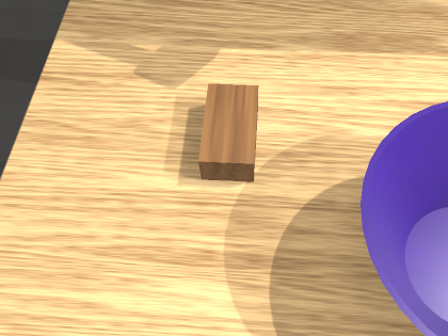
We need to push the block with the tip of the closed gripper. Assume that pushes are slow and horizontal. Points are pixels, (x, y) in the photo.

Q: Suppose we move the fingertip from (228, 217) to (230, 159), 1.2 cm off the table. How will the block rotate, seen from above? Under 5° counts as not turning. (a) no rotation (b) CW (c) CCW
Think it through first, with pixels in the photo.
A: In the photo, it goes mostly up.
The center of mass is at (230, 131).
The push's line passes through the center of mass.
Pushing up, through the center of mass, slides it with almost no turn.
Answer: a
